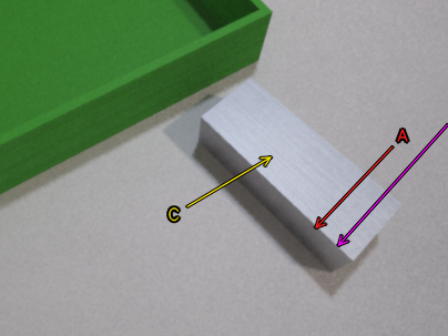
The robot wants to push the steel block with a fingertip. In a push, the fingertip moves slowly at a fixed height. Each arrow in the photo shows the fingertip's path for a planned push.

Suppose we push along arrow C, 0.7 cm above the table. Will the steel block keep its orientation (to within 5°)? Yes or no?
No
